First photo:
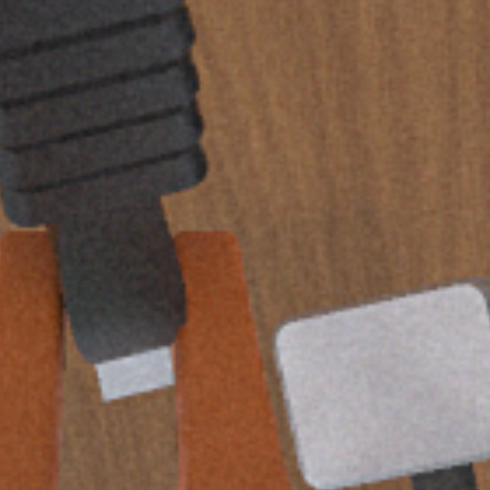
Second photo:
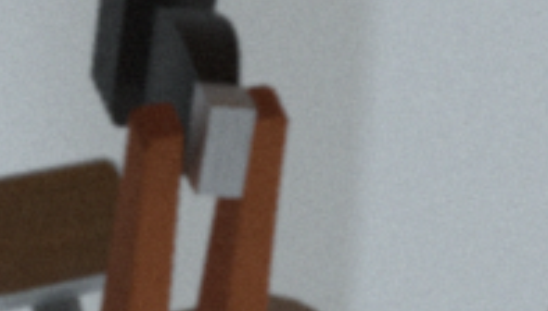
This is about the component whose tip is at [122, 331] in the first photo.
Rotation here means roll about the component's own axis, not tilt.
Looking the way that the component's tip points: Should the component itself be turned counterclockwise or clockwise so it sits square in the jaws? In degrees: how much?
13° clockwise

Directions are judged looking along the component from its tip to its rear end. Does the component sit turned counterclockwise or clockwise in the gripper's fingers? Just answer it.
Clockwise

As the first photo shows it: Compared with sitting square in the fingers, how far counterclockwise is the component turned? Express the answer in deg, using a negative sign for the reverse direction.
13

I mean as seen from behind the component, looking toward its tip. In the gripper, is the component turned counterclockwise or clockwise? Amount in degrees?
13° counterclockwise

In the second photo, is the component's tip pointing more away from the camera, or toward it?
Toward
